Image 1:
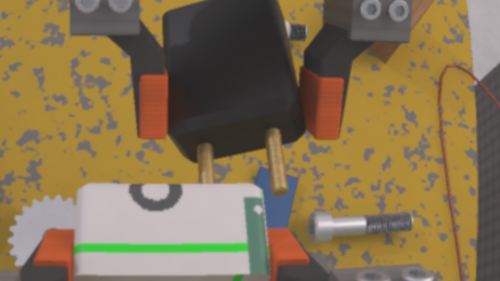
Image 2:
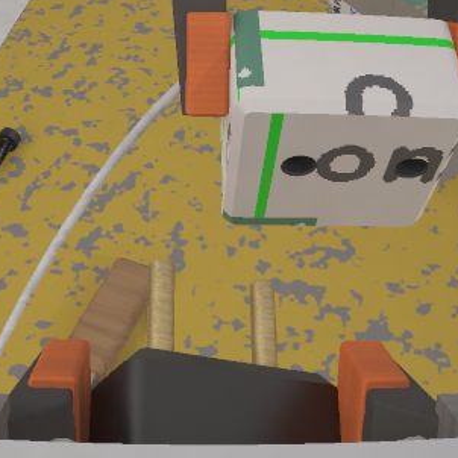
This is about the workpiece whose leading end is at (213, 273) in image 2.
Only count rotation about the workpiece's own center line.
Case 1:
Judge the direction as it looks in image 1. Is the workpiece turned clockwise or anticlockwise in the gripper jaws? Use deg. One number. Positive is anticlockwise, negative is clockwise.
23
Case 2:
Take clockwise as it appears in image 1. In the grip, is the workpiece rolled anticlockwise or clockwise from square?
Anticlockwise
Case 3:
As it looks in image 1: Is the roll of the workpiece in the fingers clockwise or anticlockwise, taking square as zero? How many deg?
23° anticlockwise
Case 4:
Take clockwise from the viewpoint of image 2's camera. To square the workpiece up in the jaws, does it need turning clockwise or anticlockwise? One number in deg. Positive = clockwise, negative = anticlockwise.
-23
